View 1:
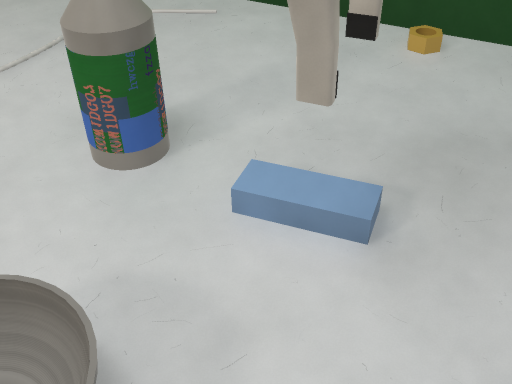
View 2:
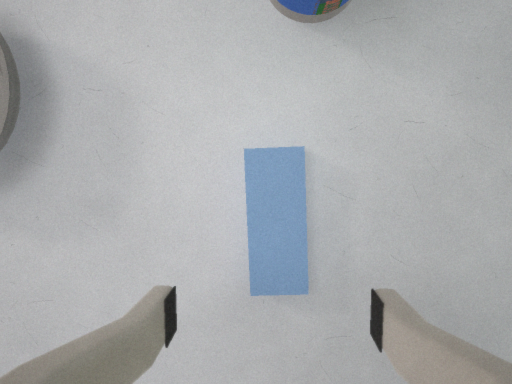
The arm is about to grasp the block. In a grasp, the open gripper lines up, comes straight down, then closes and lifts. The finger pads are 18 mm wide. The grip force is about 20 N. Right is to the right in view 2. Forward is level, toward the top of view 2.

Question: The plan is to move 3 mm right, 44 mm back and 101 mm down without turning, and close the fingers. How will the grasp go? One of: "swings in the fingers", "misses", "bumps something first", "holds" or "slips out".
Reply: misses

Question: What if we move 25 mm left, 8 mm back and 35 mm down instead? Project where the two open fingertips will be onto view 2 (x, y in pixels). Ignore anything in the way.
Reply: [144, 292] and [298, 294]

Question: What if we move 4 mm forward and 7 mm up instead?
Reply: [171, 304] and [375, 307]

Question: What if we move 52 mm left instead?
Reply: [45, 305] and [233, 308]
